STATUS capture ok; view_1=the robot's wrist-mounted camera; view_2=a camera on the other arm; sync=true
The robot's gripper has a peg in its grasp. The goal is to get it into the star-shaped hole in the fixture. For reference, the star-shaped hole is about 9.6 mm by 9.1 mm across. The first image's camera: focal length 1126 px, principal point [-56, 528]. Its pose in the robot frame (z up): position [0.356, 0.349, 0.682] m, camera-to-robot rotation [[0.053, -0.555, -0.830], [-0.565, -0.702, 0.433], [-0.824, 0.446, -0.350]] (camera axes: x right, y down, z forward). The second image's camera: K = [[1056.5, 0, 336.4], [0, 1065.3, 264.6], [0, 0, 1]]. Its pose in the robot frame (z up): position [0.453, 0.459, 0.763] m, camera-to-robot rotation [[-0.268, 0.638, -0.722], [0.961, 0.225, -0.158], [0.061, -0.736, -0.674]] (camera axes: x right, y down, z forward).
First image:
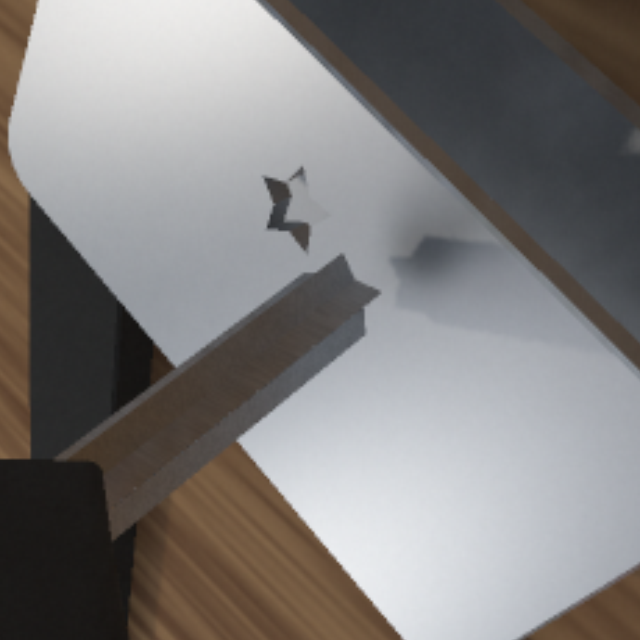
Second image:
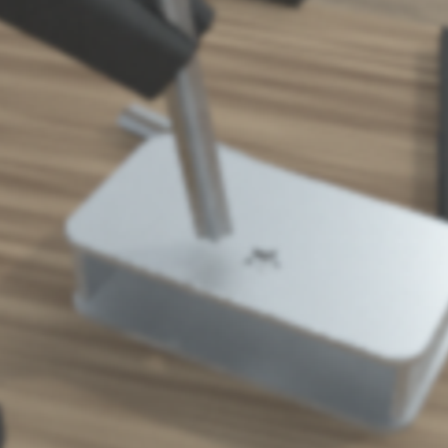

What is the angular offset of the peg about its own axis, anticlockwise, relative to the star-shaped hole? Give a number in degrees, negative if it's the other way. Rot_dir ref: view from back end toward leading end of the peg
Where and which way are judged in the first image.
+13

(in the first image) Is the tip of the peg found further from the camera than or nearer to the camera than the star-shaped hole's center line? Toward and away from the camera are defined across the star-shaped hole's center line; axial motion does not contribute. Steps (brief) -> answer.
The first image: leading end at [345, 292], star-shaped hole at [293, 208]
The second image: leading end at [215, 234], star-shaped hole at [262, 260]
Let g be the gap along the axis, d the offset away from the first image's camera, and s the offset downward in the first image
s ≈ 10.0 mm
In the first image it looks -1.3 mm out along the axis: 0.74 g + 0.67 d - 0.04 s = -1.3
In the second image it looks -11.1 mm across the axis (right is positive): 0.76 d - 0.65 s = -11.1
Solving: g = 4.3 mm, d = -6.1 mm
Answer: nearer

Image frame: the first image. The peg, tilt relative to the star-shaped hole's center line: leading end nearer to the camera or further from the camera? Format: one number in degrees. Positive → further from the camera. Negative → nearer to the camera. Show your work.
If it were straight, the peg would be seen about 47° from end-on
It's seen about 42° from end-on
Its back end leans 47 - 42 = 5° nearer to the camera, so its leading end points further from the camera
Answer: +5

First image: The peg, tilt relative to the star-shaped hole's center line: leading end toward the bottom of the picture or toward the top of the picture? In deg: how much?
7° up
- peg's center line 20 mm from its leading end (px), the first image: [218, 390]
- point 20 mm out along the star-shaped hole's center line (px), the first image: [148, 278]
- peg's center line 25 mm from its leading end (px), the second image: [196, 145]
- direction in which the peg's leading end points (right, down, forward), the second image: [0.09, 0.75, 0.66]
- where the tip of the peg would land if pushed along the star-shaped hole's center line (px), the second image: [215, 248]
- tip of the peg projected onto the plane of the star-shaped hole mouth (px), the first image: [374, 276]

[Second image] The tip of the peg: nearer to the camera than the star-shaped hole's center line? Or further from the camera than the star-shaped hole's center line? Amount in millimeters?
4.0 mm further

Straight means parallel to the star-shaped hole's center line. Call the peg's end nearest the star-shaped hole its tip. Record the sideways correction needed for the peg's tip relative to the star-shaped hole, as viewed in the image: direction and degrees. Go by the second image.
Left, 9°

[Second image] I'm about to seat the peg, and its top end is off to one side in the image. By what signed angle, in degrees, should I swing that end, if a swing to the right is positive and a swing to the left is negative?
9°
